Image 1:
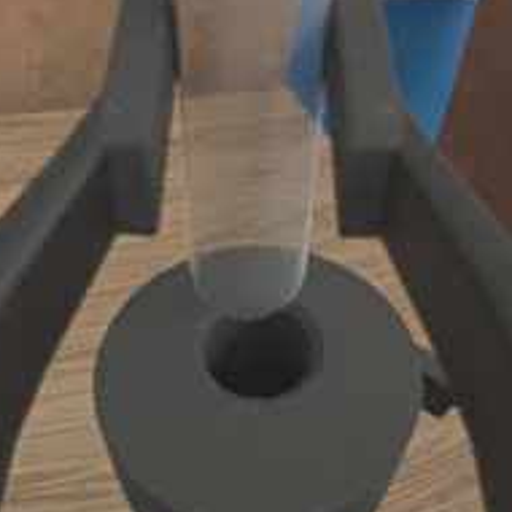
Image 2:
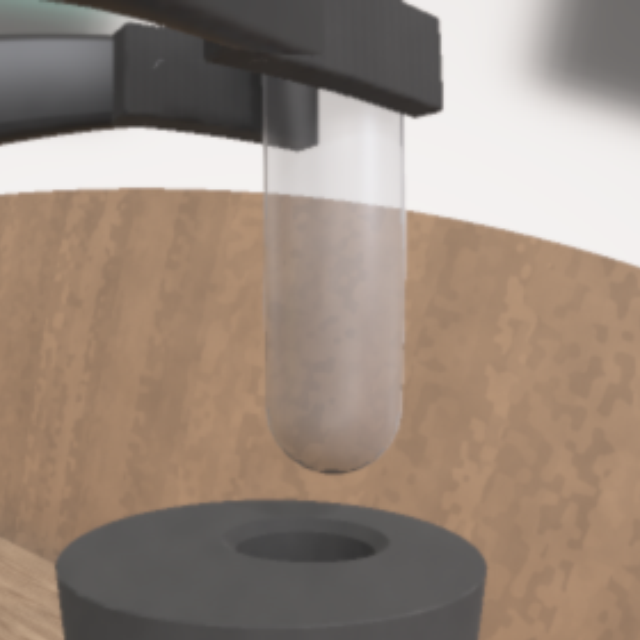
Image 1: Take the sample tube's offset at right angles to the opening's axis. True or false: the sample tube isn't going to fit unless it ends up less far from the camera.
True
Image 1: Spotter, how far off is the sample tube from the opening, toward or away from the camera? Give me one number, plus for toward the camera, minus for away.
-7.0 mm
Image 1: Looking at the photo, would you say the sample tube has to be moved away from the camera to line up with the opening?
No
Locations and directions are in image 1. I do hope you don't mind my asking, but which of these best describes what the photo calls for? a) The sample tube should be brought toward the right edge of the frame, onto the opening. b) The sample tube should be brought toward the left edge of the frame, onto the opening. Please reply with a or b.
a
